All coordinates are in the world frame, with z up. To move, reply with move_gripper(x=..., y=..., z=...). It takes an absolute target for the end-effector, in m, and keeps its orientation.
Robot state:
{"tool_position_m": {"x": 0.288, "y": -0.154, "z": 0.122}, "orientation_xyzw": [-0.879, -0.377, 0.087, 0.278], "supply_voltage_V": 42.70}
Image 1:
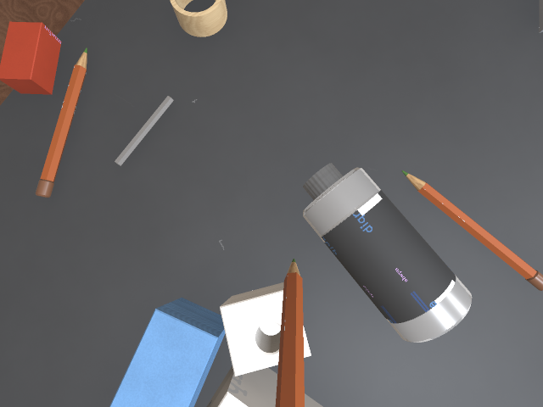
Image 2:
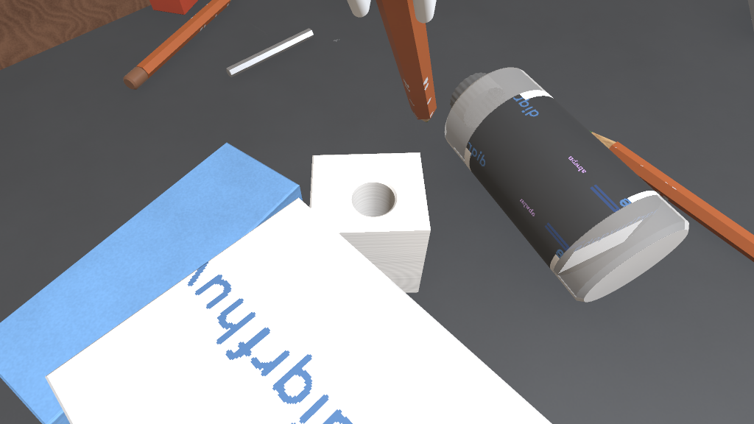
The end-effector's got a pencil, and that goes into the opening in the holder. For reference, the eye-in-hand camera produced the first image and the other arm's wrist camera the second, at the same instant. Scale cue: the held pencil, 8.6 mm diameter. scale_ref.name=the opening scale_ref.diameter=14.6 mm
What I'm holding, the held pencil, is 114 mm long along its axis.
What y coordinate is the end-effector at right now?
-0.154
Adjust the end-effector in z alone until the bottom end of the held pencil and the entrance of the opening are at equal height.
move_gripper(x=0.288, y=-0.154, z=0.120)
